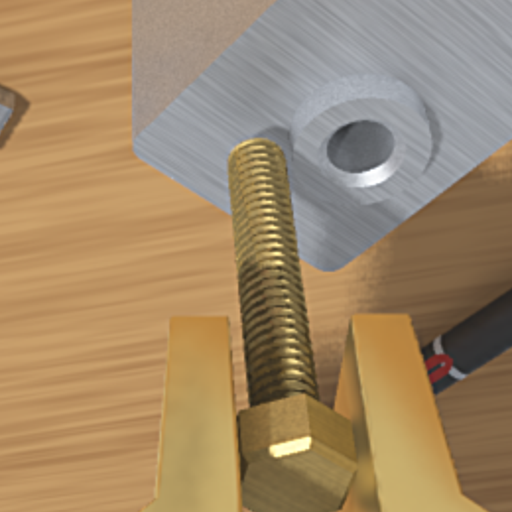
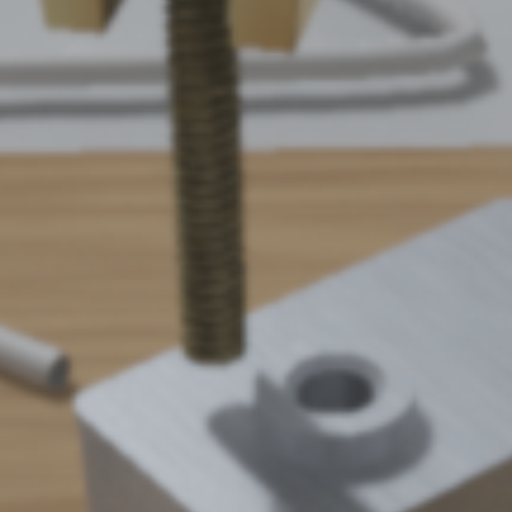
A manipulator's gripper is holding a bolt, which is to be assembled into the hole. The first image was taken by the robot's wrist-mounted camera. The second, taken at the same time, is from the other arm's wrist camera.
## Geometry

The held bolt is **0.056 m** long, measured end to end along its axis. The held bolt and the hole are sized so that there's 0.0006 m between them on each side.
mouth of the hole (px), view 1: (361, 153)
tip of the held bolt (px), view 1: (256, 160)
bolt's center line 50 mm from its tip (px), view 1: (288, 442)
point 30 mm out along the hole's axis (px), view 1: (390, 319)
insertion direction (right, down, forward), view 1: [-0.01, -0.78, 0.62]
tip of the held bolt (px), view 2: (214, 351)
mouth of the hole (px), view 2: (335, 383)
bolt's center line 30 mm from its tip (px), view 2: (204, 89)
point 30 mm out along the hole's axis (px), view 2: (332, 135)
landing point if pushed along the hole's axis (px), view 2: (215, 365)
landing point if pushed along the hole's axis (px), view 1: (255, 151)

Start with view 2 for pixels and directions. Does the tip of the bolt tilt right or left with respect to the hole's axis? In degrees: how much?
left, 1 degree

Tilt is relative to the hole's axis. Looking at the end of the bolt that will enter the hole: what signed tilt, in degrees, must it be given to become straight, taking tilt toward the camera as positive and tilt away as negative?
-4°

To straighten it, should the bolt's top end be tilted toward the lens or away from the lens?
Toward the lens, 4 degrees.

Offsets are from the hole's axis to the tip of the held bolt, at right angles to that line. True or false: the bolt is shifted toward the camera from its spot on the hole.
False

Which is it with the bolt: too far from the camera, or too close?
Too far from the camera, 4.3 mm.

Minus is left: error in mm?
-13.7 mm

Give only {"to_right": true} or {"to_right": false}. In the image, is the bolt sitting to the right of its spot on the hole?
{"to_right": false}

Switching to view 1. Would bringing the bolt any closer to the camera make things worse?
Yes

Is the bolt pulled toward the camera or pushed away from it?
pulled
